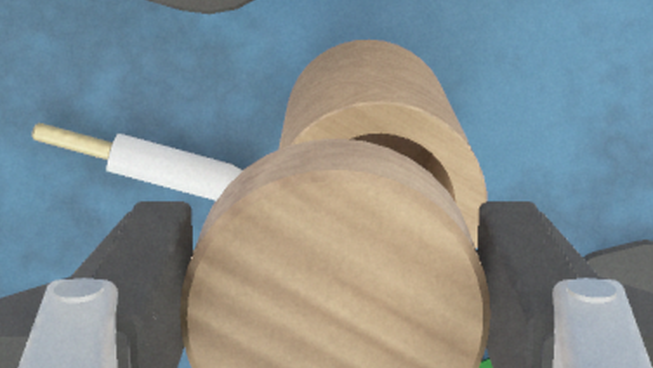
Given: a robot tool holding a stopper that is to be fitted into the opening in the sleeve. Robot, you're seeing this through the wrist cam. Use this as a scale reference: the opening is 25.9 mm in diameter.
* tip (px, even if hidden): (335, 203)
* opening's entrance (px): (378, 207)
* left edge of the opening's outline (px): (301, 213)
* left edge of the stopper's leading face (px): (269, 207)
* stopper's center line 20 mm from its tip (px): (335, 251)
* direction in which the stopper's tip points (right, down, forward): [0.00, -0.24, 0.97]
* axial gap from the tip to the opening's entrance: 10.7 mm
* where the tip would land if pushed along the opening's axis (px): (335, 182)
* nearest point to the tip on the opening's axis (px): (381, 230)
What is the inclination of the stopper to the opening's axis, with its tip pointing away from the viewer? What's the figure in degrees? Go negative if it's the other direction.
0
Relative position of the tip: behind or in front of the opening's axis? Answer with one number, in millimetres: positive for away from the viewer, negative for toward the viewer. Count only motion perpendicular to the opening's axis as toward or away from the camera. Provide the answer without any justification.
-5.0
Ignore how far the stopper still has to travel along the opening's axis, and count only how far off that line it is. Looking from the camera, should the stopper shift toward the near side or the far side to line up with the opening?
Far side
